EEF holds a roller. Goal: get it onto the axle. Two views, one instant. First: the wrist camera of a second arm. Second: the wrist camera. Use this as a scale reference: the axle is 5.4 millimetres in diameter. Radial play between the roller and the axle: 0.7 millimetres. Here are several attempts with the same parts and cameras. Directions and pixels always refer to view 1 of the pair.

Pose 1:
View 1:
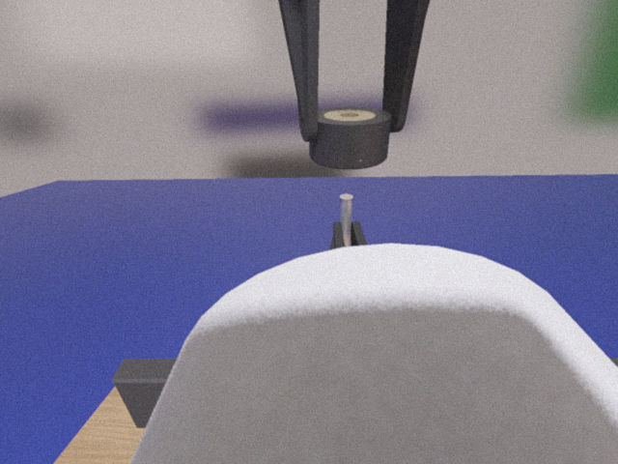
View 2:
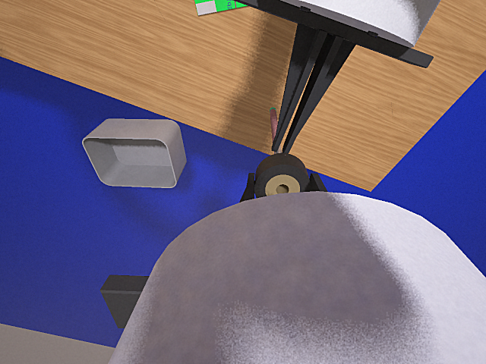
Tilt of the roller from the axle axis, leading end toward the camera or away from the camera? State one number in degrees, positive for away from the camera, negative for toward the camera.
0.0

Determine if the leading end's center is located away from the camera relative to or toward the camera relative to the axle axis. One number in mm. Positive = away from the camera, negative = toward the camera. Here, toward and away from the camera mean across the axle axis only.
0

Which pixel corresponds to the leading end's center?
(347,156)

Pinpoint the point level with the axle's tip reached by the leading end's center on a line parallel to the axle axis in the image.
(346,196)

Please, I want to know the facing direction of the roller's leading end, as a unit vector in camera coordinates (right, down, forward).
[0.02, 0.85, 0.52]

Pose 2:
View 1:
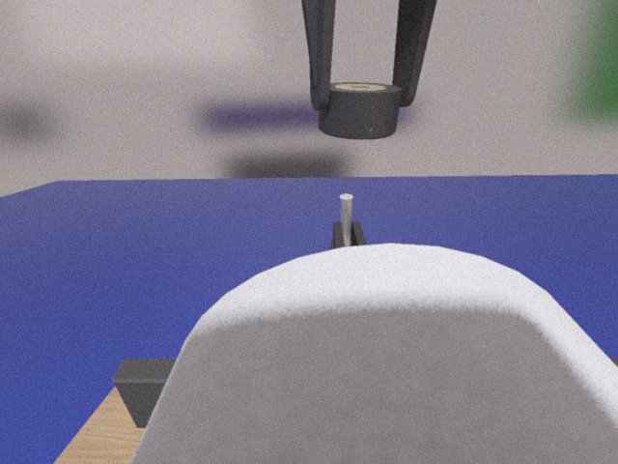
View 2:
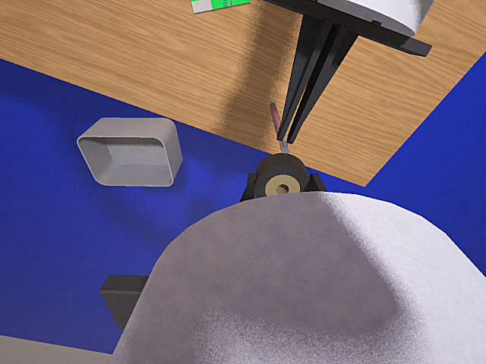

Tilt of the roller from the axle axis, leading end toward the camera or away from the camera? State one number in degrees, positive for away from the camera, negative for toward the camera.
-1.0

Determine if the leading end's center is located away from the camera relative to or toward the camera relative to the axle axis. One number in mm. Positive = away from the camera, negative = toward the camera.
6

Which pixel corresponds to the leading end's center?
(356,130)

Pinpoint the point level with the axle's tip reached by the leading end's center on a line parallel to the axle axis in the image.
(353,190)

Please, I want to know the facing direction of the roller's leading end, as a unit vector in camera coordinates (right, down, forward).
[-0.02, 0.86, 0.51]

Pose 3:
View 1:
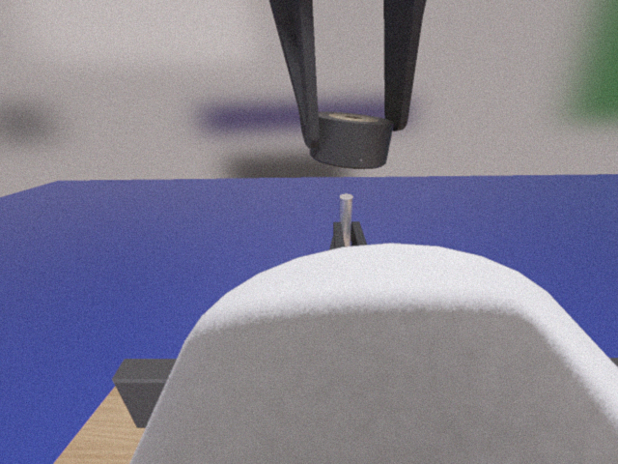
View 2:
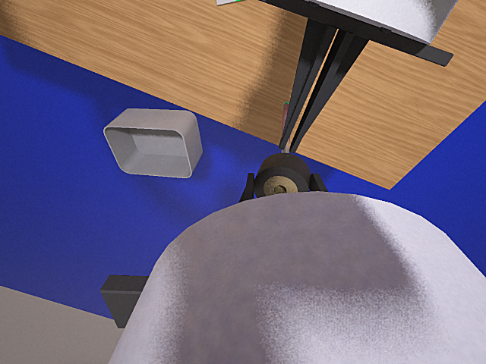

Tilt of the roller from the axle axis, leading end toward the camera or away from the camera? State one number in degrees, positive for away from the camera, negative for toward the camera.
-5.9

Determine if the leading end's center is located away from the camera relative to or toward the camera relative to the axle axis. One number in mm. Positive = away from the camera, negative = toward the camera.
0

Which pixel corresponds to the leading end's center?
(347,159)

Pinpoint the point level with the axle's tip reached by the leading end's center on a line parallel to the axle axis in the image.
(346,196)

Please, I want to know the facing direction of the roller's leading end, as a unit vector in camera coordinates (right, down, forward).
[-0.09, 0.89, 0.44]
